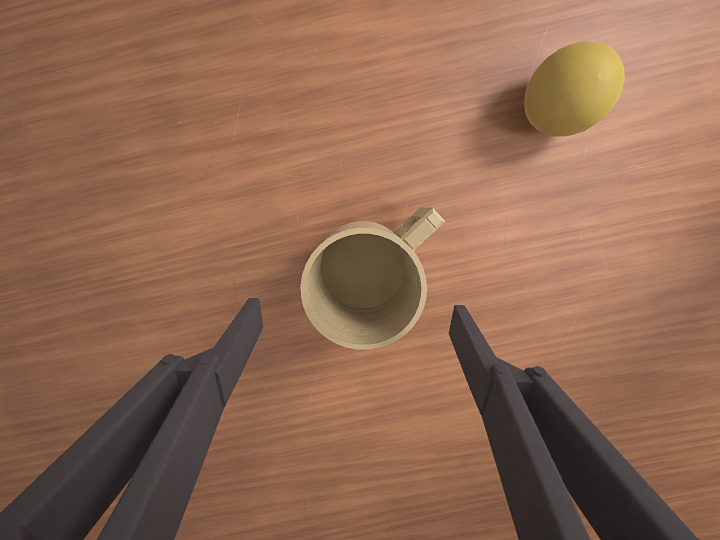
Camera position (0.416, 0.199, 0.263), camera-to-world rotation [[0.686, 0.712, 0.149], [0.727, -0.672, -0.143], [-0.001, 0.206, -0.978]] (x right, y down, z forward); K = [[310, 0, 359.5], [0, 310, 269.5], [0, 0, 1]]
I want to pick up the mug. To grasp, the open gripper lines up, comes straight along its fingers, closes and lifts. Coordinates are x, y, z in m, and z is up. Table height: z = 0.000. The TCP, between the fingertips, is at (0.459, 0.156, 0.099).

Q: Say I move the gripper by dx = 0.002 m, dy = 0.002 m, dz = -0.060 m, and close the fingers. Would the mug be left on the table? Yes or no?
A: No

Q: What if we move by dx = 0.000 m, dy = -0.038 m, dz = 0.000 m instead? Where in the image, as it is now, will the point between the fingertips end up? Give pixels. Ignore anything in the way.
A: (309, 359)

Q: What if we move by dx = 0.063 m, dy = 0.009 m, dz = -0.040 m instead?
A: (427, 349)
